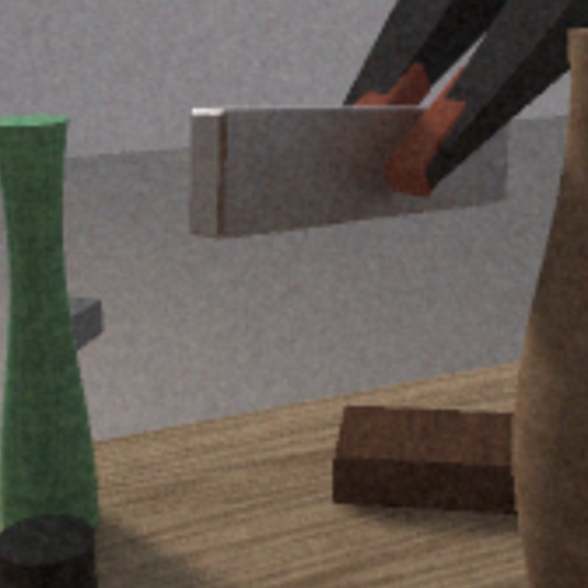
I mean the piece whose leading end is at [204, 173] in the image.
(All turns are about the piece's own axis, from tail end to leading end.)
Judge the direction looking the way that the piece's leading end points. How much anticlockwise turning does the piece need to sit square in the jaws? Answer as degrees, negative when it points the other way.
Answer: 2
